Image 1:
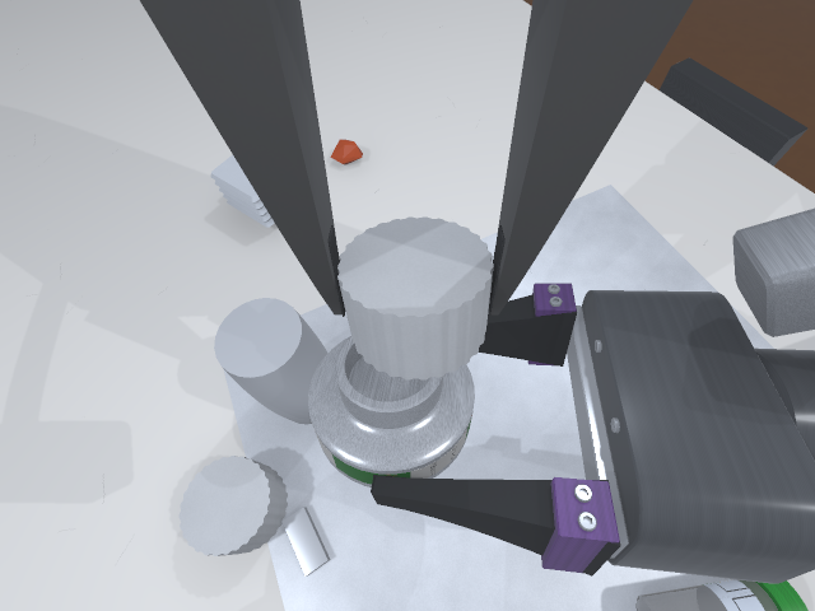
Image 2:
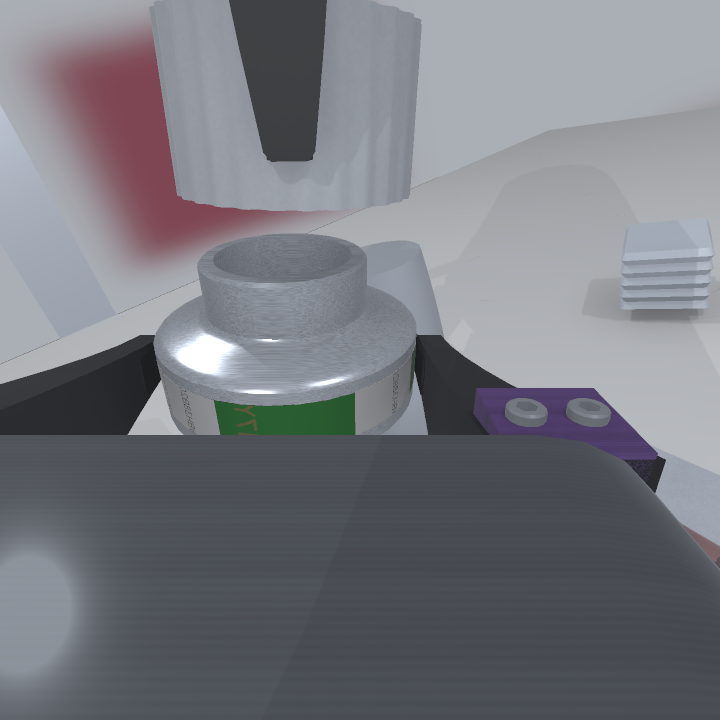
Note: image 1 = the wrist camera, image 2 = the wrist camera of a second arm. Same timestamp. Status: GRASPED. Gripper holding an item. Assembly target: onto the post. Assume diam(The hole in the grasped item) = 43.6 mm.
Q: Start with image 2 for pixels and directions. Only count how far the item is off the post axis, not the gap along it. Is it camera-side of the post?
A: Yes.
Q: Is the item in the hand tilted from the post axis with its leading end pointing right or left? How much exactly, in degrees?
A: 2° left
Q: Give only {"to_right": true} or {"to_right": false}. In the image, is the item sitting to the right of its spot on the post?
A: {"to_right": true}
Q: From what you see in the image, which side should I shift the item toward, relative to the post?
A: The left
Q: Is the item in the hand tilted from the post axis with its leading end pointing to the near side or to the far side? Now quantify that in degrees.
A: 2° to the near side
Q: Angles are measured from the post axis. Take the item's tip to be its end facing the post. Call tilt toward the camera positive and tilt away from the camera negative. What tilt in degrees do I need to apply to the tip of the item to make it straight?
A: -2°
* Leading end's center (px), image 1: (418, 324)
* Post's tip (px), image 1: (389, 361)
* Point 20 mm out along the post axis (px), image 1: (387, 328)
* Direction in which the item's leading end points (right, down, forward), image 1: [0.04, 0.70, 0.71]
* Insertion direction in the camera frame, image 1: [0.00, 0.68, 0.73]
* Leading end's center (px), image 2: (296, 191)
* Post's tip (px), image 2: (283, 254)
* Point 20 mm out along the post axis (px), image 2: (276, 170)
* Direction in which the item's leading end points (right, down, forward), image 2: [-0.02, 0.89, 0.46]
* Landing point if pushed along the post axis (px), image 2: (301, 268)
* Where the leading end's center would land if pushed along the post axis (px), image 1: (418, 352)
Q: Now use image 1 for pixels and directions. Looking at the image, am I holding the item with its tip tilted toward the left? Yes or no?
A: No
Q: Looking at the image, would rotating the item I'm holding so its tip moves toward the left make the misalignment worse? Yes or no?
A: No
